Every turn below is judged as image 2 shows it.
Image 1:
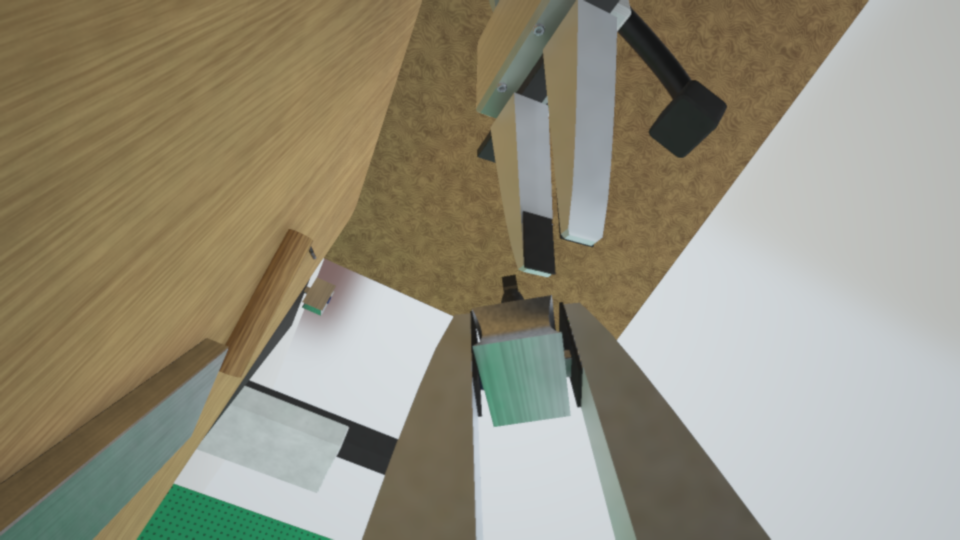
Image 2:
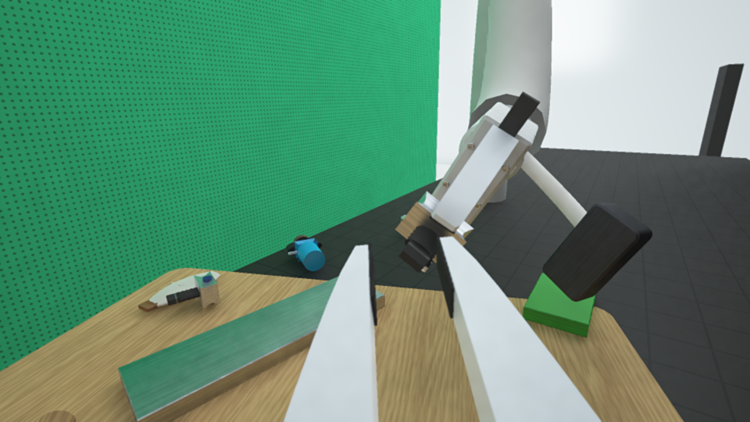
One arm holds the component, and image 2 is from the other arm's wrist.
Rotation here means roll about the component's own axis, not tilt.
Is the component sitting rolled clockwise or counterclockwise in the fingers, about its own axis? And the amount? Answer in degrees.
5° clockwise
